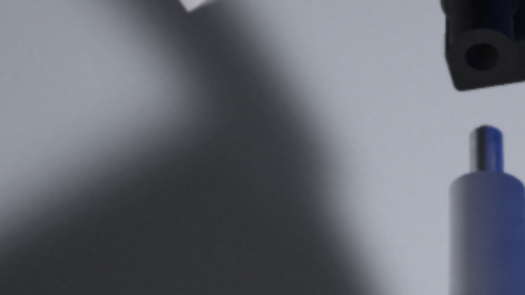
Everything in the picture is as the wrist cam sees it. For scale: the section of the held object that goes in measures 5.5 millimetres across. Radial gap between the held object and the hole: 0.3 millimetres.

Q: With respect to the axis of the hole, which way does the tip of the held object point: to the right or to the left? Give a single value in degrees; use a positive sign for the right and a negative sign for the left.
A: 1

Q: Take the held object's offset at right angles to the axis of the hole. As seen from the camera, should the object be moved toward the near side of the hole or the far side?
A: far

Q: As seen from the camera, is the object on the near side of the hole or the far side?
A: near
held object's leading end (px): (486, 132)
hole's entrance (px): (482, 56)
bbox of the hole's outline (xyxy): [464, 43, 500, 70]
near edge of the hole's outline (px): (481, 42)
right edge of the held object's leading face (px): (498, 132)
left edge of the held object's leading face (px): (474, 132)
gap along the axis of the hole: 16.7 mm
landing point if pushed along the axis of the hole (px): (482, 51)
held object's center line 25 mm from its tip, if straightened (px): (492, 270)
